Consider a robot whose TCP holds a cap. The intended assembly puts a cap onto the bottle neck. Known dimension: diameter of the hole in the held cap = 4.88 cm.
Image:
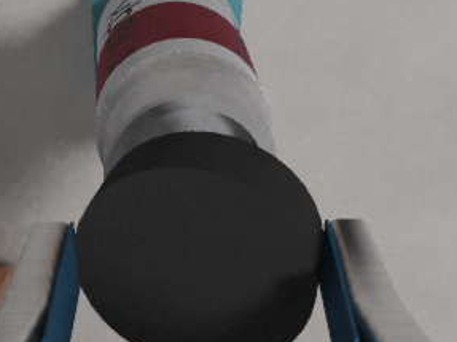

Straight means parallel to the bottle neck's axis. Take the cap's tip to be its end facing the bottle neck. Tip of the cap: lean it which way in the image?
Left
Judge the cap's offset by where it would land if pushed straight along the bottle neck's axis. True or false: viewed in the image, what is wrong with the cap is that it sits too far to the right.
True
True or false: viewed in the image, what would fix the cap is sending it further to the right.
False
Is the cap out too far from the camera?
No
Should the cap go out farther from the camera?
Yes
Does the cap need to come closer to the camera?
No.
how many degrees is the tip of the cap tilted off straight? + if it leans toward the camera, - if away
-5°
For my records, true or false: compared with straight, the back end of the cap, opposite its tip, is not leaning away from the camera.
True
